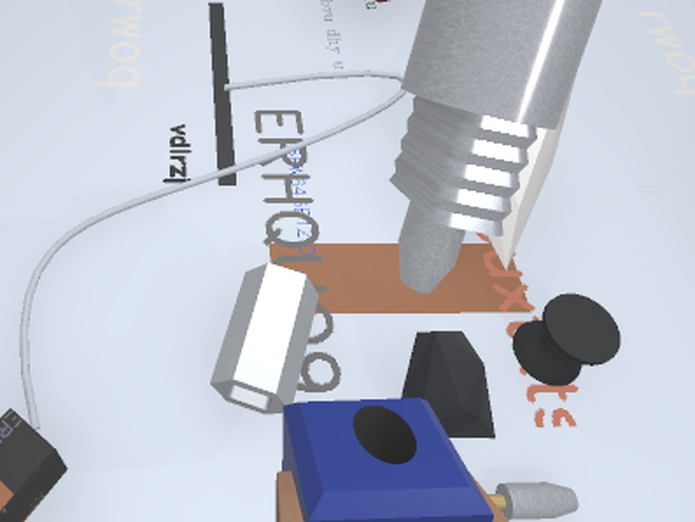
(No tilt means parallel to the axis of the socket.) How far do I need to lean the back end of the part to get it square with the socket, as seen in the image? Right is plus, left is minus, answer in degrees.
-12°

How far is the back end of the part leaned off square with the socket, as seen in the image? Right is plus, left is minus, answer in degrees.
12°

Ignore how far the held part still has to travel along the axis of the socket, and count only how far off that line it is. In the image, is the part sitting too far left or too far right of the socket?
Right

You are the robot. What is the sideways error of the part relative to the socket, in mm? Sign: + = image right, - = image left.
+2.9 mm

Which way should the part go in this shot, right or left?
It should go left.

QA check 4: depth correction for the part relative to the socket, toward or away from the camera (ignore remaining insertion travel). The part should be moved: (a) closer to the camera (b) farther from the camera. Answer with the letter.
a

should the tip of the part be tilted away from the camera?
yes
